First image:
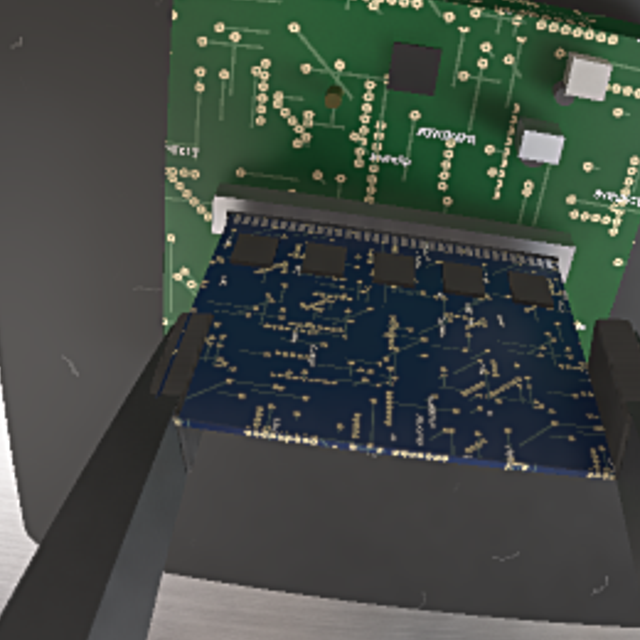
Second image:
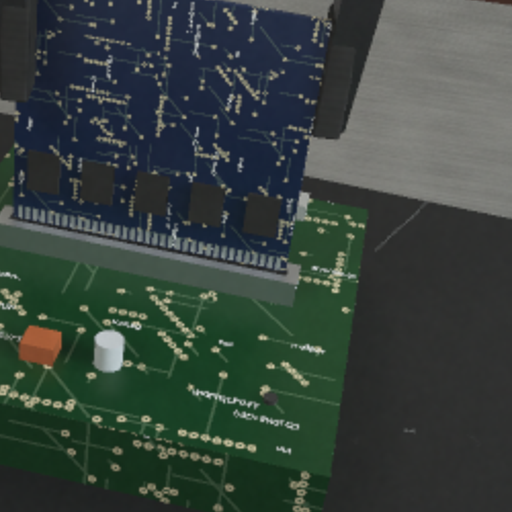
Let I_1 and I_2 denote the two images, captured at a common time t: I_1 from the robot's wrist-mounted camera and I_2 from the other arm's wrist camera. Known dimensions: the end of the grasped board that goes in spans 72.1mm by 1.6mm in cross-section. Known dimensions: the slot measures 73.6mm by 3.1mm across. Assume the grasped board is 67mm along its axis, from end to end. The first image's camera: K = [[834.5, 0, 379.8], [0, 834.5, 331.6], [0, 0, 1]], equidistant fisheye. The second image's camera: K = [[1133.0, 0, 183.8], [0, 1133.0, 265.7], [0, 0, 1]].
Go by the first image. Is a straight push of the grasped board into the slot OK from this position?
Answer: Yes. It's lined up and straight, so guide it straight in.
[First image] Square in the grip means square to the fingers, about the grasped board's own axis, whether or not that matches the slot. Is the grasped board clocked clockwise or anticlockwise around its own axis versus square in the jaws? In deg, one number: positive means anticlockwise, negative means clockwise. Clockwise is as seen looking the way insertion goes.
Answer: -8
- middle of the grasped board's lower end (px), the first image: [394, 239]
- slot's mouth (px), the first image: [393, 238]
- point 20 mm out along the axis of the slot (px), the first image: [392, 286]
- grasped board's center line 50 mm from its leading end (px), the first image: [389, 380]
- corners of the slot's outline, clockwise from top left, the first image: [226, 209], [559, 257], [555, 269], [226, 222]
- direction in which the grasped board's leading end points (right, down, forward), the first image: [0.03, -0.56, 0.83]
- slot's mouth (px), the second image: [147, 243]
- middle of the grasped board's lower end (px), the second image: [147, 242]
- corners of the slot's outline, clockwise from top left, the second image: [12, 212], [287, 269], [286, 275], [8, 218]
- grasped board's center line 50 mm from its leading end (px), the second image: [165, 64]
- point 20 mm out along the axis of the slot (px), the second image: [154, 176]
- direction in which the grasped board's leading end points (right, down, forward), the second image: [-0.10, 0.82, 0.56]
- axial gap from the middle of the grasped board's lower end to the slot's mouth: 0 mm
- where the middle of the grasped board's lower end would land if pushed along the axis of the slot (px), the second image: [147, 243]
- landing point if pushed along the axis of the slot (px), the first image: [394, 238]
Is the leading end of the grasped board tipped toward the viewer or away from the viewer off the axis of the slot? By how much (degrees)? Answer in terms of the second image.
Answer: 0°
